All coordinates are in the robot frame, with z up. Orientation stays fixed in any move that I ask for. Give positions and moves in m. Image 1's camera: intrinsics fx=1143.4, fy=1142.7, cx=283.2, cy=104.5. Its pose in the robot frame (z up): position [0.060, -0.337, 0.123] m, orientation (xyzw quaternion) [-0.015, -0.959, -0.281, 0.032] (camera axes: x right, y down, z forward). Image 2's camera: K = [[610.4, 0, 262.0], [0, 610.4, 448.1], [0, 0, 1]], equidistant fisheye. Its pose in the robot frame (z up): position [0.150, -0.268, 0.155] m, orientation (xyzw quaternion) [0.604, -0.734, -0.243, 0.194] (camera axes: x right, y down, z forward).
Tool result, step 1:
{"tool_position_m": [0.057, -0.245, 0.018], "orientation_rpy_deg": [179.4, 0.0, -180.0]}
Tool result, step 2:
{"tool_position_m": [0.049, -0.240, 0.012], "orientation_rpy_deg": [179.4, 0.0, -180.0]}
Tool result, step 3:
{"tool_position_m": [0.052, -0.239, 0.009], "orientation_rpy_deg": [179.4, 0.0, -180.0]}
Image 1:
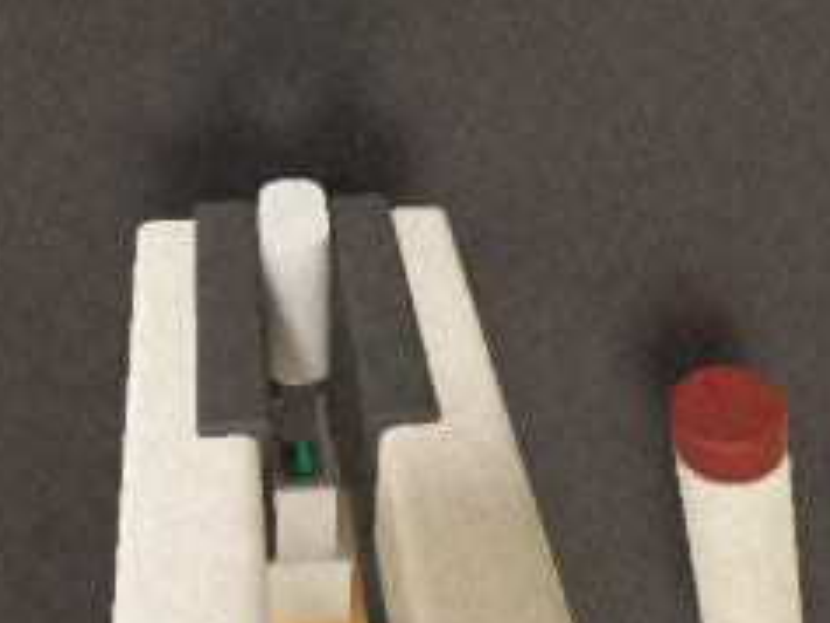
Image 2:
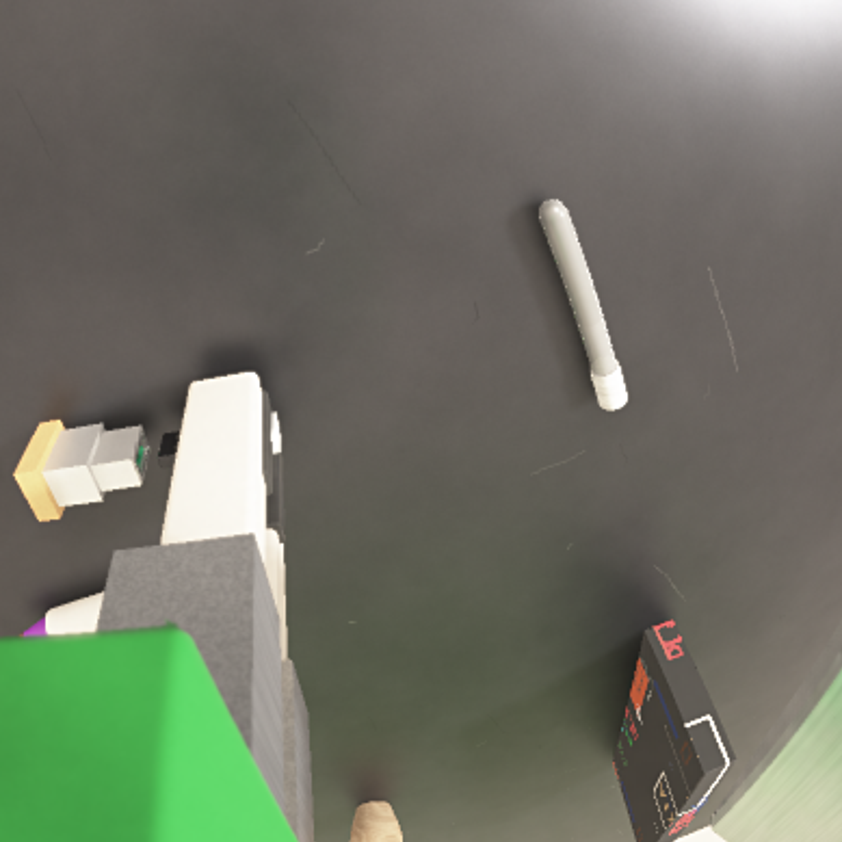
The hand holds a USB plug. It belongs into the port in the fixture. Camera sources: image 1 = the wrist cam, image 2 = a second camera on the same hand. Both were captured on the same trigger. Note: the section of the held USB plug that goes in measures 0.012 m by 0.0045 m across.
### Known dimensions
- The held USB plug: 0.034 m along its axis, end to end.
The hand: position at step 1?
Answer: [0.057, -0.245, 0.018]
